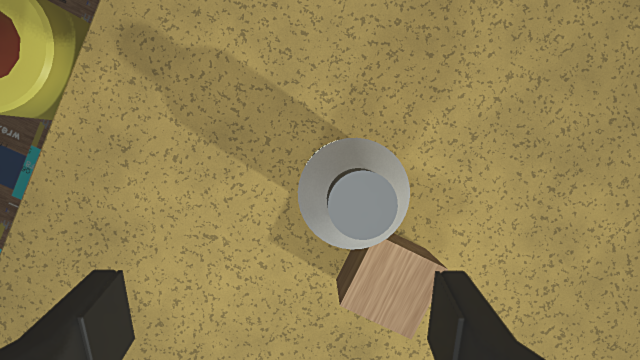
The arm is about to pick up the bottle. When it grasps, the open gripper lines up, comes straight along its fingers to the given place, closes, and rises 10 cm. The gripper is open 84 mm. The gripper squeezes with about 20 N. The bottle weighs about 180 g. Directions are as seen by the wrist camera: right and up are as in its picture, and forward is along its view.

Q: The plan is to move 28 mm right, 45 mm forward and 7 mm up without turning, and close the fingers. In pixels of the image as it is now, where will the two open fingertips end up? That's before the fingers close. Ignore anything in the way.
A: (255, 252) and (469, 252)

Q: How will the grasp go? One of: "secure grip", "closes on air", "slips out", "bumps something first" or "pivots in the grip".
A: closes on air

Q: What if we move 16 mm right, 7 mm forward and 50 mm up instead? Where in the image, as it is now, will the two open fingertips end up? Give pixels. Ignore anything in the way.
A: (195, 130) and (477, 131)

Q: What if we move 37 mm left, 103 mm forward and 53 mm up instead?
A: (152, 145) and (308, 146)
